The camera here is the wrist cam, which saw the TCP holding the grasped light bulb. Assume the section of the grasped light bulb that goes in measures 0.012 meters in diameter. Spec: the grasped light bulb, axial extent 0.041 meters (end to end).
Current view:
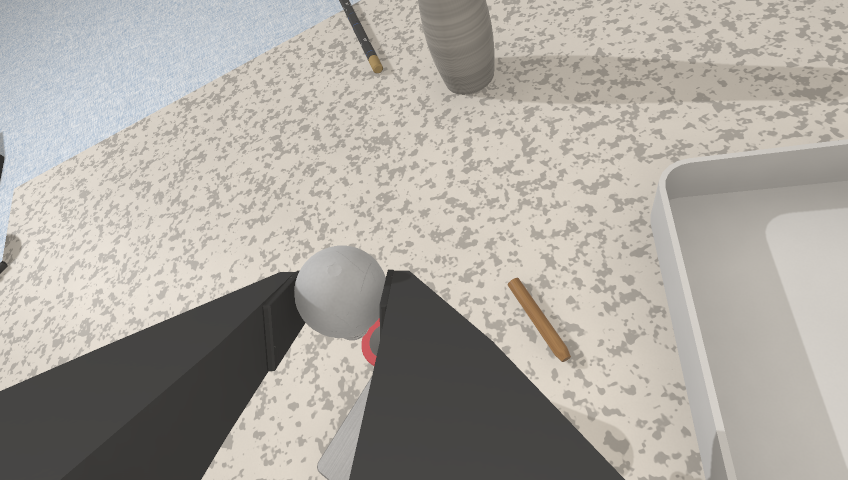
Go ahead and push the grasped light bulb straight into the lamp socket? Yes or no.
No. Tilt the grasped light bulb's rear end 16.3° to the left, pivoting on its leading end. Shift the grasped light bulb 5.3 mm to the right. Then slide it straight in.
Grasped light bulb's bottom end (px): (353, 325)
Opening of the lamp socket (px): (385, 340)
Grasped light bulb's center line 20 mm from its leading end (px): (345, 301)
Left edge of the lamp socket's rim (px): (369, 342)
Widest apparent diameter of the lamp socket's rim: 36 px
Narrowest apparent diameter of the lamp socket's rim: 31 px
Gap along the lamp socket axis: 18.9 mm
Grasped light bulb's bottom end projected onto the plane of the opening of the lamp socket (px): (372, 341)
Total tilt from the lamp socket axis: 16.3°
